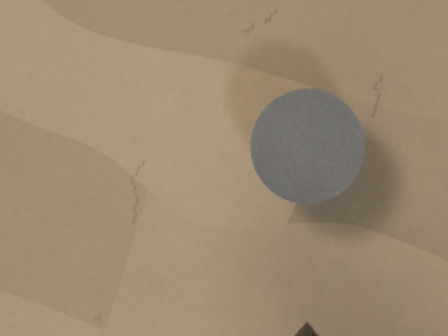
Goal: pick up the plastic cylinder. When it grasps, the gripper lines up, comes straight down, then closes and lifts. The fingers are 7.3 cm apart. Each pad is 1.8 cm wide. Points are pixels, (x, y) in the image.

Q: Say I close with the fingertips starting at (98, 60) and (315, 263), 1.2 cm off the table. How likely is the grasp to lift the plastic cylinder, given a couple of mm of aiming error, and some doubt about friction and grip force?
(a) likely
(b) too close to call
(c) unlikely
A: c
